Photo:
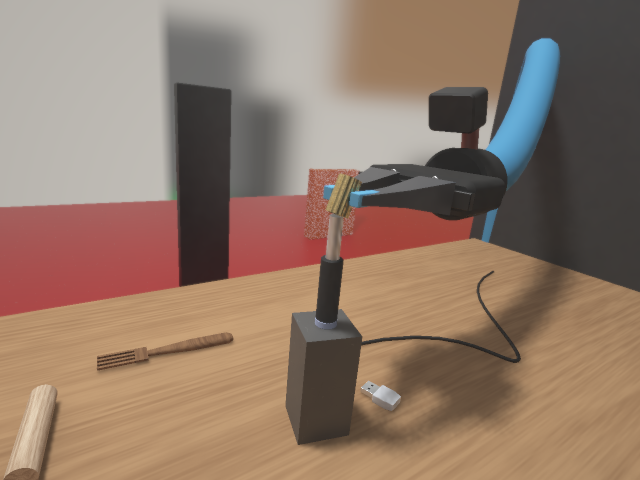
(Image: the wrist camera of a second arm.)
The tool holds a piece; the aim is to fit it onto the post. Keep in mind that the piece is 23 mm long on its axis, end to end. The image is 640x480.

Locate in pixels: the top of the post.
(336, 215)
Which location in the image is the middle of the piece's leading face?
(336, 214)
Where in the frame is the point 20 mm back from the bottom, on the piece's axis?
(349, 182)
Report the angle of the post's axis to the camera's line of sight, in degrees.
77°
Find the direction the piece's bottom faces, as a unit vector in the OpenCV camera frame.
[-0.35, 0.93, 0.03]
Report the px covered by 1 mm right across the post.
1.6
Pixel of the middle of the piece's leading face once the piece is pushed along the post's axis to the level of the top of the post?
(336, 219)
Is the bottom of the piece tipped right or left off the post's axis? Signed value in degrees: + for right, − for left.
-15
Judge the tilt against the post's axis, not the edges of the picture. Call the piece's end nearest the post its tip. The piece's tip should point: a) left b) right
b
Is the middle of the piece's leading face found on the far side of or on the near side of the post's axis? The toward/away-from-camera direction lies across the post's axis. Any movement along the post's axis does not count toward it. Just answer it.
Near side
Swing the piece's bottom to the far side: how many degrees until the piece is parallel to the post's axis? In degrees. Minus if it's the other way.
16
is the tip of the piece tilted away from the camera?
no
